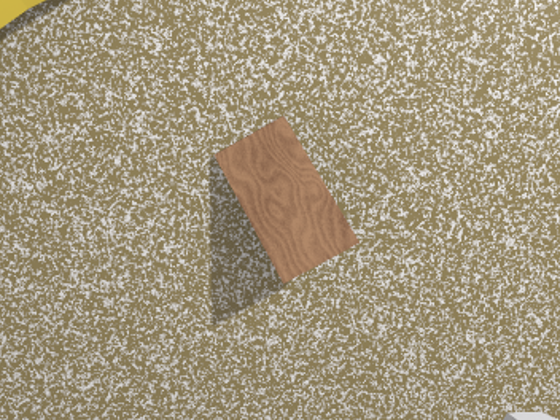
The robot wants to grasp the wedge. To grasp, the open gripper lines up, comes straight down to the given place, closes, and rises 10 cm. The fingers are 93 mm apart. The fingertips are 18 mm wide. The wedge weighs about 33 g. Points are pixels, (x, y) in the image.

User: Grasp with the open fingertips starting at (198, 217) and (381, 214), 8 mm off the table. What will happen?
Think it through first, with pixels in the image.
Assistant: Way in: clear.
The fingers overlap it by 30 mm from their tips.
Width at the pads: 54 mm
Once gripped, the pads press on it about 5° from head-on.
Weight: about 33 g
Center of mass: (290, 211), 6 mm horizontally from the middle of where it's gripped
The pads can hold that.
Answer: It's held firmly, and lifts cleanly.
